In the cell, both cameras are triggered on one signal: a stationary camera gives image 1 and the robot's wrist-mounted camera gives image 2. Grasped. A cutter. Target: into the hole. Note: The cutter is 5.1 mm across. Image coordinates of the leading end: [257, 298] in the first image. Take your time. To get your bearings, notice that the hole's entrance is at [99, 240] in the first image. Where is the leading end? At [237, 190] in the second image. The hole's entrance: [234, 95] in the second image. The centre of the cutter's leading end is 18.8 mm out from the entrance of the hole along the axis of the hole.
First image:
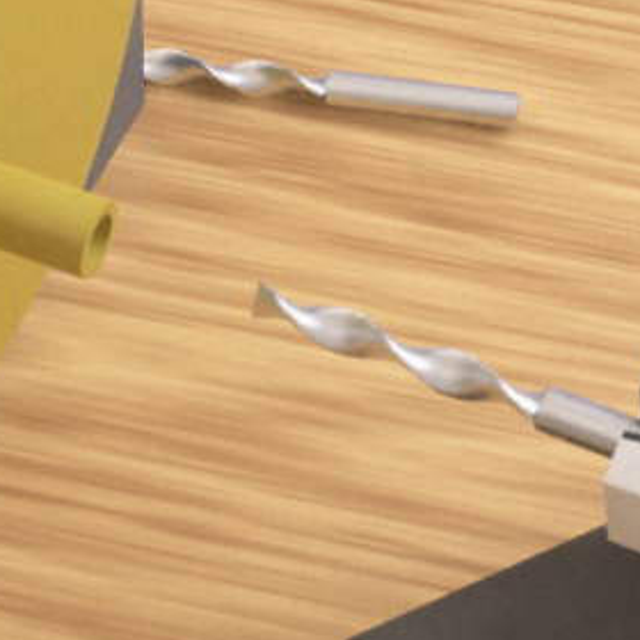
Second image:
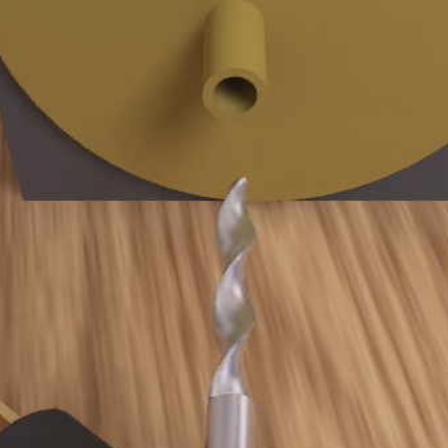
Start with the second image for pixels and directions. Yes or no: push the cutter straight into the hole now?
No. Move the cutter 1 mm nearer to the camera. Then slide it straight in.
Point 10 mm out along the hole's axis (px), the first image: [182, 269]
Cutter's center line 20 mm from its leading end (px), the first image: [429, 364]
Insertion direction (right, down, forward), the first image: [-0.90, -0.31, 0.29]
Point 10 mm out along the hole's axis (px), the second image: [235, 142]
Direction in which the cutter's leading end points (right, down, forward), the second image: [0.03, -0.81, 0.58]
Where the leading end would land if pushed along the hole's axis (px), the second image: [236, 99]
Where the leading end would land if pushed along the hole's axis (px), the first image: [100, 243]
